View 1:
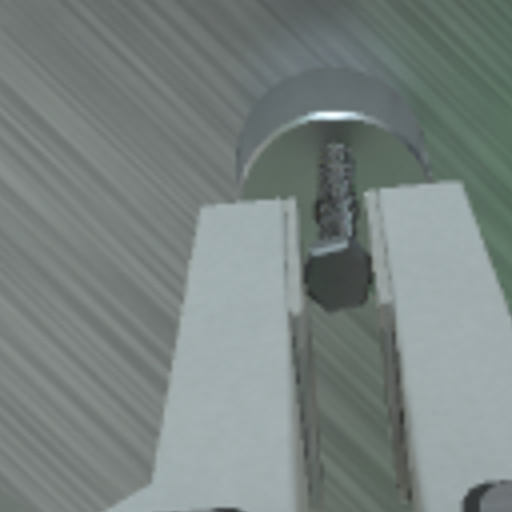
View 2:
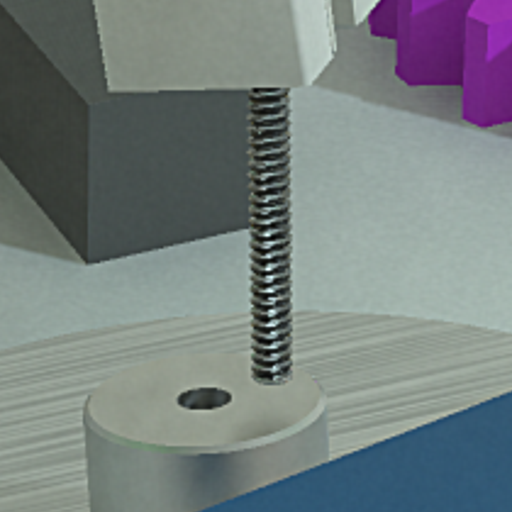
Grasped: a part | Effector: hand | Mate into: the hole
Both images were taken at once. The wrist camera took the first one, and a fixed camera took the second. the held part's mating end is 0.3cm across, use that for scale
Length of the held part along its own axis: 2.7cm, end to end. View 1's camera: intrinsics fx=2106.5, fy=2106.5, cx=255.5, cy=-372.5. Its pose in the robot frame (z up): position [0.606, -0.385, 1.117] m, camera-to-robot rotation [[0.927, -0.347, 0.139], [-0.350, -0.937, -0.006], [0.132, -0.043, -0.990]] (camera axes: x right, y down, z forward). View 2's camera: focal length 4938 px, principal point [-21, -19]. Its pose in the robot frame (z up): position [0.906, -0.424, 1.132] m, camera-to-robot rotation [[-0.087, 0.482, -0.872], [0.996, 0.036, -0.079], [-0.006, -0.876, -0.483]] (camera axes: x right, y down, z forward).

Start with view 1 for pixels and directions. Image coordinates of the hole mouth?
[336, 210]
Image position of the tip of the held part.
[336, 159]
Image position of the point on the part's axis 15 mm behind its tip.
[337, 221]
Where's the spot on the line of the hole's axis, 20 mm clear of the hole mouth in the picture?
[345, 310]
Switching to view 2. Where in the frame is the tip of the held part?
[271, 378]
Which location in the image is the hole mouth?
[204, 398]
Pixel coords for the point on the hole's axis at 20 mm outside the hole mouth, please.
[186, 129]
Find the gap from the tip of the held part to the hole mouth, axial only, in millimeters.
2
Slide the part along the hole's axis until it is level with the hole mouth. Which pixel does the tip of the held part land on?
[273, 406]
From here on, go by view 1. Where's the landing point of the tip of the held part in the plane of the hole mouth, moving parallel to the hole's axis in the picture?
[335, 150]
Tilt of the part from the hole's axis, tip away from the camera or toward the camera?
away
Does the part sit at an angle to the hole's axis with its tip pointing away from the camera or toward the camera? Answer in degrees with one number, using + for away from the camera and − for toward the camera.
2
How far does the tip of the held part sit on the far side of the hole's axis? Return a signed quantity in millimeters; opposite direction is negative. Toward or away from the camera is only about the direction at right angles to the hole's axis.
-5
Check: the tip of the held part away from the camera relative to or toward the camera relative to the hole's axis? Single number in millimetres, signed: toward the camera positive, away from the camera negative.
5
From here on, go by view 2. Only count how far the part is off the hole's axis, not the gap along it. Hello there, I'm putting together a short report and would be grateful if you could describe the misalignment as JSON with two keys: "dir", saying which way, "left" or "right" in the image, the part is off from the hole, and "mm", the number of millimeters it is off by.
{"dir": "right", "mm": 5}
